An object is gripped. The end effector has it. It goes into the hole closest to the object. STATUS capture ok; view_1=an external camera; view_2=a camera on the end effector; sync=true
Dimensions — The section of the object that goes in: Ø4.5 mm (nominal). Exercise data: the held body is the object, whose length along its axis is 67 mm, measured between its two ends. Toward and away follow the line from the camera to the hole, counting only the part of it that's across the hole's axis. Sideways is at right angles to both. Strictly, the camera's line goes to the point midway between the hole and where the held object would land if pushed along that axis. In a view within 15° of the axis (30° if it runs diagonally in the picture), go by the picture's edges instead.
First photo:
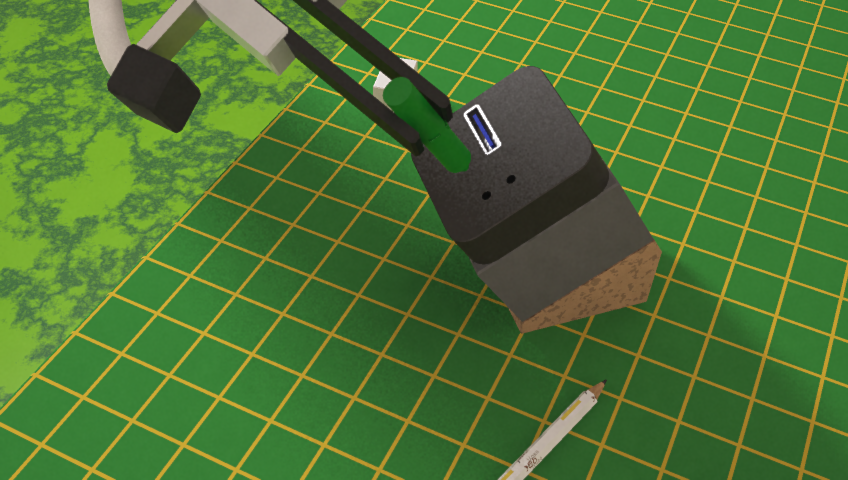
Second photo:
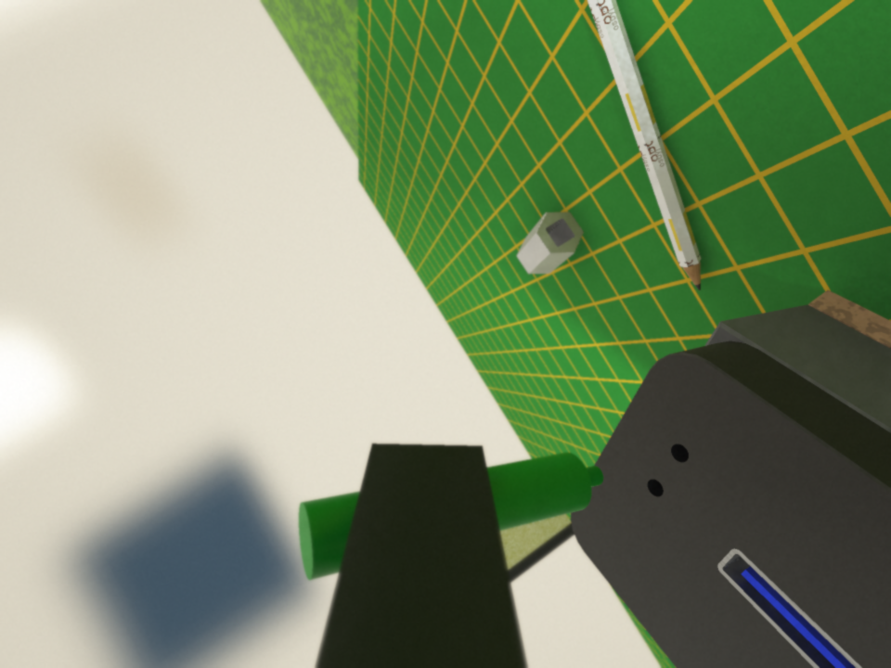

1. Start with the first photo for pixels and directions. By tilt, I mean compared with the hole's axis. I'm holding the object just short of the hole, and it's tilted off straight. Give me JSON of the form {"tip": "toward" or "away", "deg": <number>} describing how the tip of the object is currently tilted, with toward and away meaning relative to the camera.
{"tip": "away", "deg": 7.3}
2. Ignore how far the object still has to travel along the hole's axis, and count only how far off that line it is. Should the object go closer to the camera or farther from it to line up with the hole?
Farther
